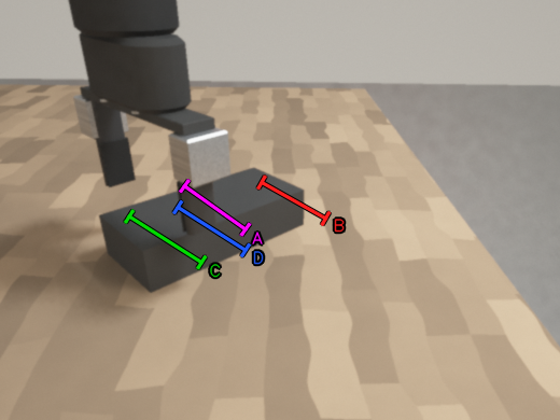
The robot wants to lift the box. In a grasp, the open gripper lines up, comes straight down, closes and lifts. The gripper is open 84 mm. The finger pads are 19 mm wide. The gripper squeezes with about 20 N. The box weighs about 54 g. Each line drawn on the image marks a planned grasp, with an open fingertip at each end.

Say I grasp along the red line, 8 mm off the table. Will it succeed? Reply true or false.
false
